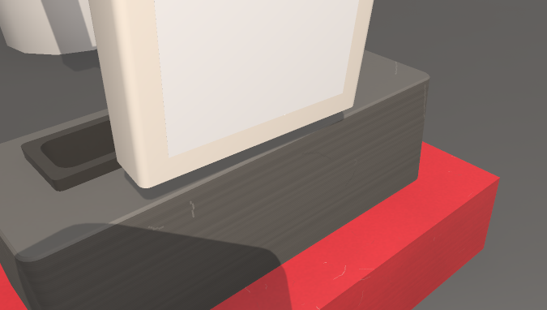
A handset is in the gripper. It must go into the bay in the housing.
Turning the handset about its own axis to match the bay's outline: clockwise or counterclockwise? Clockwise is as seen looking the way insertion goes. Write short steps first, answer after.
Across its leading end, its midline runs from (131, 175) to (338, 97)
Matched to the bay, that would run from (133, 177) to (335, 95)
So it's rolled about 2° clockwise
Answer: counterclockwise
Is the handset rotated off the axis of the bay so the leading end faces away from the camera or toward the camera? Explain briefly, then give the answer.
If it were straight, the handset would be seen about 61° from end-on
It's seen about 53° from end-on
Its back end leans 61 - 53 = 8° toward the camera, so its leading end points away from the camera
Answer: away
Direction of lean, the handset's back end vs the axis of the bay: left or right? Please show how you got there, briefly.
Leading end at (248, 131)
20 mm back along its center line: (252, 28)
If it were straight, that would be at (237, 21)
The difference has a component of 12.7 px right
At about 6.36 px/mm, that's 12.7 / 6.36 = 2.0 mm
Its back end leans asin(2.0 / 20) = 6° that way, so its leading end points left
Answer: right
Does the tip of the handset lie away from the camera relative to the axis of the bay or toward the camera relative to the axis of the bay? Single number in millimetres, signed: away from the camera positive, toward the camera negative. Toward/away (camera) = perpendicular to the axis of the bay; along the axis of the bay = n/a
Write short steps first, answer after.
Leading end at (248, 131), bay at (169, 114)
Gap along the axis ≈ 3.7 mm
Pushed straight in, it lands at (250, 148)
Its miss has a component of 43.6 px toward the camera
Scale that way ≈ 2.47 px/mm
Offset = 43.6 / 2.47 = 17.7 mm
Answer: -17.7
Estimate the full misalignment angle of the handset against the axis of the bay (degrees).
10
